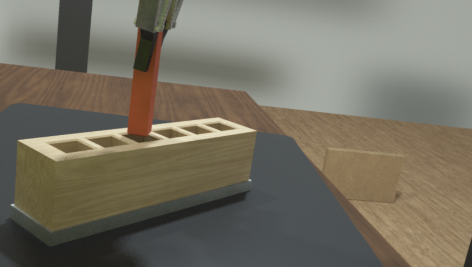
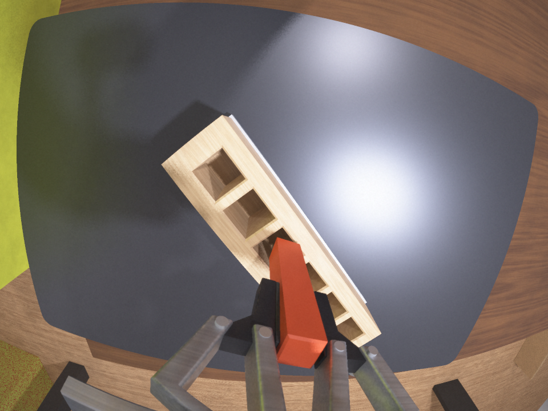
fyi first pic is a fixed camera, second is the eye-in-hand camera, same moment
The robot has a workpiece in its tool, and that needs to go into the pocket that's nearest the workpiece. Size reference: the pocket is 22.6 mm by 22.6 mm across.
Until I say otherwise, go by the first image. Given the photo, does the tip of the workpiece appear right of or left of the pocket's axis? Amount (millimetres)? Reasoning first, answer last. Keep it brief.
Tip at (139, 133), pocket at (141, 136)
Gap along the axis ≈ 1.3 mm
Pushed straight in, it lands at (139, 134)
Its miss has a component of 2.3 px left
Scale that way ≈ 1.35 px/mm
Offset = 2.3 / 1.35 = 1.7 mm
=> 1.7 mm left
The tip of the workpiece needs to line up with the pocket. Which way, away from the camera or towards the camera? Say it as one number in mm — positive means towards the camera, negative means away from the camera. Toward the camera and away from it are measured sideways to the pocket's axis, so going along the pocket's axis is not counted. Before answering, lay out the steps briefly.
The first image: tip at (139, 133), pocket at (141, 136)
The second image: tip at (284, 250), pocket at (278, 251)
Let g be the gap along the axis, d the offset away from the first image's camera, and s the offset to the right in the first image
s ≈ -1.7 mm
In the first image it looks 2.2 mm out along the axis: 0.96 g + 0.27 d = 2.2
In the second image it looks 3.9 mm across the axis (right is positive): 0.98 d - 0.22 s = 3.9
Solving: g = 1.3 mm, d = 3.6 mm
=> +3.6
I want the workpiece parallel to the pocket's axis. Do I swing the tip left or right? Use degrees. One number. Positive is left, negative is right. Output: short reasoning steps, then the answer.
Tip at (139, 133)
30 mm back along its center line: (143, 94)
If it were straight, that would be at (143, 94)
The difference has a component of 0.1 px right
At about 1.38 px/mm, that's 0.1 / 1.38 = 0.1 mm
Its rear end leans asin(0.1 / 30) = 0° that way
=> 0
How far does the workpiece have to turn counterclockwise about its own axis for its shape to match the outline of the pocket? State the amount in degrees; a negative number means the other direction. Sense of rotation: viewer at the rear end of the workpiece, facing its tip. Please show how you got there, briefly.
Across its tip, its midline runs from (130, 131) to (147, 134)
Matched to the pocket, that would run from (133, 130) to (144, 135)
So it's rolled about 35° counterclockwise
=> -35
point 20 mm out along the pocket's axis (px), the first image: (144, 110)
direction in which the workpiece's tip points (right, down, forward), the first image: [-0.15, 0.95, 0.26]
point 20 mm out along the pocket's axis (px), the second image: (279, 266)
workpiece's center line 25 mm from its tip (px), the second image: (287, 270)
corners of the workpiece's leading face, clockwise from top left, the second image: (277, 238), (297, 244), (290, 262), (271, 256)
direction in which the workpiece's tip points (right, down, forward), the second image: [-0.03, -0.27, 0.96]
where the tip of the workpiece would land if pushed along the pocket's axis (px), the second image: (284, 249)
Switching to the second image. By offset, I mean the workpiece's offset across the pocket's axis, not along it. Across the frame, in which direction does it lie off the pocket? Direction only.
right
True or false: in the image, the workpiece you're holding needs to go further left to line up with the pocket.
True
